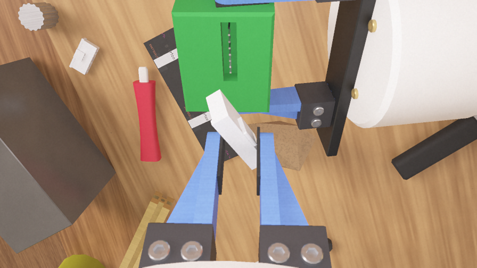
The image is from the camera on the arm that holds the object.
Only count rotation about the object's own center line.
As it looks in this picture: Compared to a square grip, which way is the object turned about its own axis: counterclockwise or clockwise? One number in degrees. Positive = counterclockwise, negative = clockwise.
+27.4
